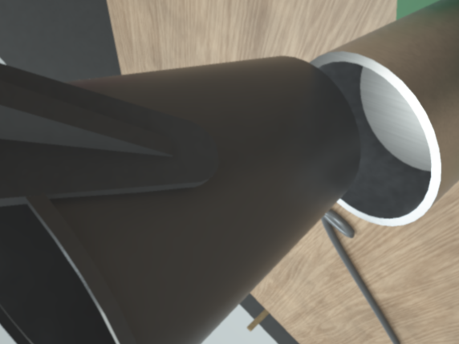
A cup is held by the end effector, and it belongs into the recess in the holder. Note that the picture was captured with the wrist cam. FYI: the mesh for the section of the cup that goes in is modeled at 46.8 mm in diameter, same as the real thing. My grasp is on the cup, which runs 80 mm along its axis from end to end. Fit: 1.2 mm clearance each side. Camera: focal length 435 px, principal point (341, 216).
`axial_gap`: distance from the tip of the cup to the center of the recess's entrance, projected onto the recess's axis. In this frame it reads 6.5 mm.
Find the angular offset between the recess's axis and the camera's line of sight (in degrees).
49
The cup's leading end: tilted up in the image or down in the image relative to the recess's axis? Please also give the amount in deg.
1 degree down
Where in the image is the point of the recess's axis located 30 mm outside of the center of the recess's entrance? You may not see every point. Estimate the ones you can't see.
(283, 198)
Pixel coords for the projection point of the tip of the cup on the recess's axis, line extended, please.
(343, 156)
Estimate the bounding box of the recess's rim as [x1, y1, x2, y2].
[297, 61, 431, 218]
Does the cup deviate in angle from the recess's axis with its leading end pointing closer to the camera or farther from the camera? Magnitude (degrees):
12 degrees farther
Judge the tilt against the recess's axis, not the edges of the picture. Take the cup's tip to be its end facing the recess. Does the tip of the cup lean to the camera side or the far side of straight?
It leans to the far side, by 12°.
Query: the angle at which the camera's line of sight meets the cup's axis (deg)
43
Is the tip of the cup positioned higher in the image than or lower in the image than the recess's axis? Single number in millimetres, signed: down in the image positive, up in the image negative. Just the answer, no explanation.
-12.7
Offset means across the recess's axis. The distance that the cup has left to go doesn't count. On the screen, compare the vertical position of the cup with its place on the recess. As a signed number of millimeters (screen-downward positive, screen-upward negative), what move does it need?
+12.7 mm
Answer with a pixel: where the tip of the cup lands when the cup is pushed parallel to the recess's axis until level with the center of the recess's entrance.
(308, 127)
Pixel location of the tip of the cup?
(294, 136)
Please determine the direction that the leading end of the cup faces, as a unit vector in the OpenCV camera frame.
[0.53, -0.45, 0.72]
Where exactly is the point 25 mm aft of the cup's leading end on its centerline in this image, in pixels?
(236, 165)
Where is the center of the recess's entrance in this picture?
(358, 146)
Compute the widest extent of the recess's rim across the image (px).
172
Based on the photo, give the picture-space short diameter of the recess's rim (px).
115
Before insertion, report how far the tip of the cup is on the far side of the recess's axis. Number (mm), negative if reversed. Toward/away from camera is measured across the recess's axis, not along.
15.0
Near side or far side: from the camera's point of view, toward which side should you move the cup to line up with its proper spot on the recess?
Near side
